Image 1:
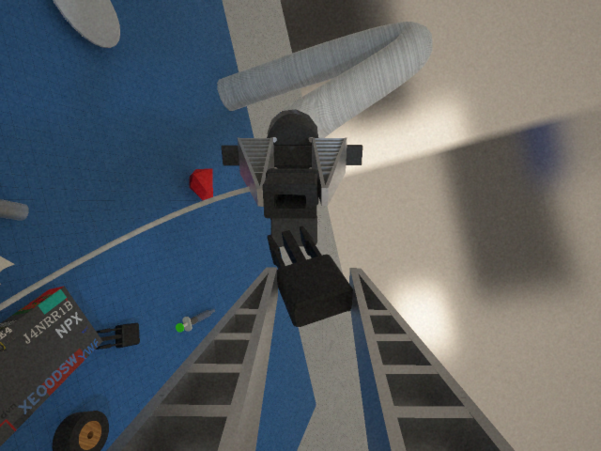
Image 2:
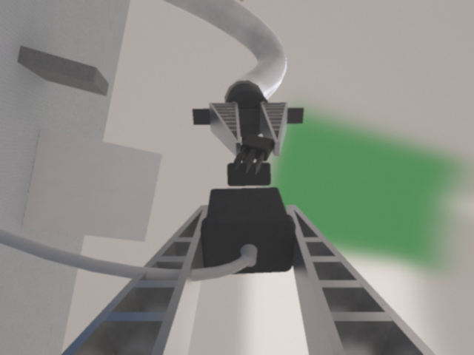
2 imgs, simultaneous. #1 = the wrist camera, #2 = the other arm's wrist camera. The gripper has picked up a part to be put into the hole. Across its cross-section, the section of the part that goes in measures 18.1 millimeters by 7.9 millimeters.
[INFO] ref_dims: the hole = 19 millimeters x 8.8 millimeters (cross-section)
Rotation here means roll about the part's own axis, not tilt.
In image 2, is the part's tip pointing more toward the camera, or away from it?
Toward
